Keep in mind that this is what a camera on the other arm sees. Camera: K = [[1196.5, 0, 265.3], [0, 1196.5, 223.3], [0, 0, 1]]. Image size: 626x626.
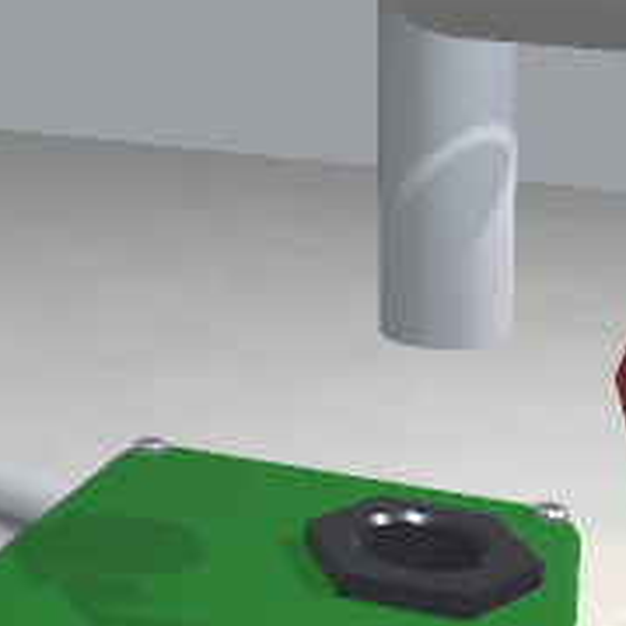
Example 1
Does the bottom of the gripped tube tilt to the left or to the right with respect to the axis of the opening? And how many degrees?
right, 5°

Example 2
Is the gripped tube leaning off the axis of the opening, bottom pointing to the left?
no

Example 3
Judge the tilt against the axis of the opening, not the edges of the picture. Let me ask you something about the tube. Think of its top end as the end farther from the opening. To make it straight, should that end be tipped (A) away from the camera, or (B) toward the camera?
A

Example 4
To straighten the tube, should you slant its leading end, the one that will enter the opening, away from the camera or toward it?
toward
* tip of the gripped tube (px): (445, 329)
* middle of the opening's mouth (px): (422, 540)
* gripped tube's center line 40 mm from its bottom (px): (446, 55)
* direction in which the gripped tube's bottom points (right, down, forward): [0.03, 0.98, 0.20]
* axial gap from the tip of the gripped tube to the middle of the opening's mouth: 33 mm
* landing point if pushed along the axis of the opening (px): (425, 544)
